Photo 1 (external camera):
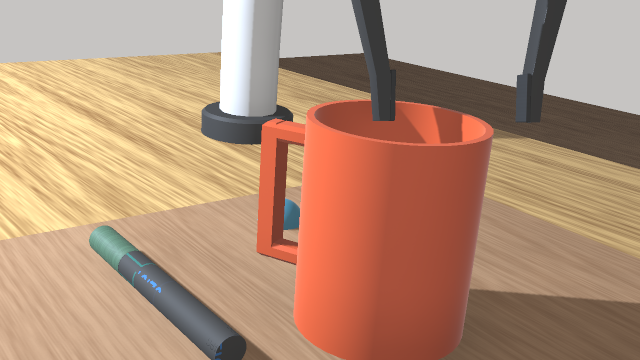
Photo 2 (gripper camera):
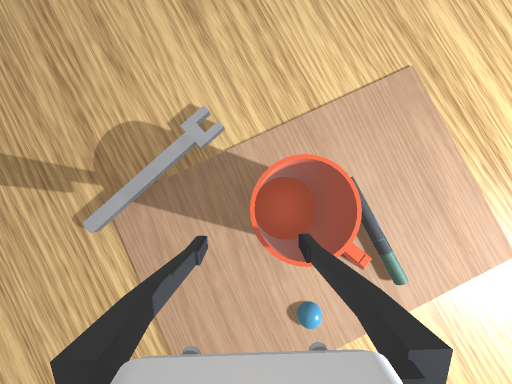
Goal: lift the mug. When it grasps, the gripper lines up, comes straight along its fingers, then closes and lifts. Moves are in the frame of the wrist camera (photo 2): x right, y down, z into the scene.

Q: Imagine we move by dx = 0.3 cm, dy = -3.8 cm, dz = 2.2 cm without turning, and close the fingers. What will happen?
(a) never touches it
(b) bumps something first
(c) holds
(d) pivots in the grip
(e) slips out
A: c

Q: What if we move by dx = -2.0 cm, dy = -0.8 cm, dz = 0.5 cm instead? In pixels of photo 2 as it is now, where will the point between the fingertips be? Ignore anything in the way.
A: (228, 229)

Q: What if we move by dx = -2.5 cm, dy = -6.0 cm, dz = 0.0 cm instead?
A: (221, 164)

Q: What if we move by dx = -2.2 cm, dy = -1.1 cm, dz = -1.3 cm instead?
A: (222, 230)

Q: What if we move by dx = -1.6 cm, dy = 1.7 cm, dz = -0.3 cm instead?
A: (231, 263)

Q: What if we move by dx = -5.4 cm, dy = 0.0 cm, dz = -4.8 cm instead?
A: (151, 263)

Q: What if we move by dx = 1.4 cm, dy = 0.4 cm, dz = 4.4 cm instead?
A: (267, 233)

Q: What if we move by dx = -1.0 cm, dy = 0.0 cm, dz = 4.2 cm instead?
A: (243, 230)

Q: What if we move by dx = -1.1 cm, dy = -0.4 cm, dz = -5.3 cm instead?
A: (230, 258)
